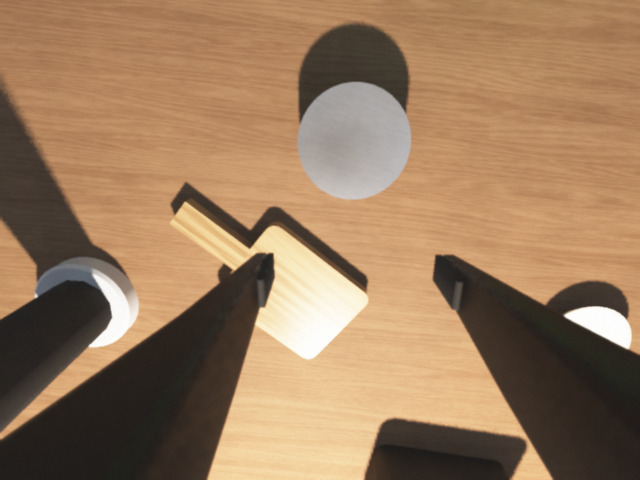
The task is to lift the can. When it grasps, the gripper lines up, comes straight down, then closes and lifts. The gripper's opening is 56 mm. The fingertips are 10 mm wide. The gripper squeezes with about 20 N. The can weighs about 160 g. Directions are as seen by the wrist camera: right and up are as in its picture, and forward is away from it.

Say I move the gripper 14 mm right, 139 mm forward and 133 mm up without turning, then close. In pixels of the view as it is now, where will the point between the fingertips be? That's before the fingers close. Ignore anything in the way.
(353, 77)

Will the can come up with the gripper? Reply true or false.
false

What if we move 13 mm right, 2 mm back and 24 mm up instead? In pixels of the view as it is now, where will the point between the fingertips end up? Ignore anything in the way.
(391, 197)

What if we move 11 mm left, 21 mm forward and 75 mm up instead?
(321, 81)

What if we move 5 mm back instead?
(355, 267)

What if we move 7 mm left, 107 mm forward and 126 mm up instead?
(327, 64)

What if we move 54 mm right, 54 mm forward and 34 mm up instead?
(450, 190)

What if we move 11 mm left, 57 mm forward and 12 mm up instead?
(321, 234)

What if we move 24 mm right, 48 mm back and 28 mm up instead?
(486, 150)

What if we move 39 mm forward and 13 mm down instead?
(345, 288)
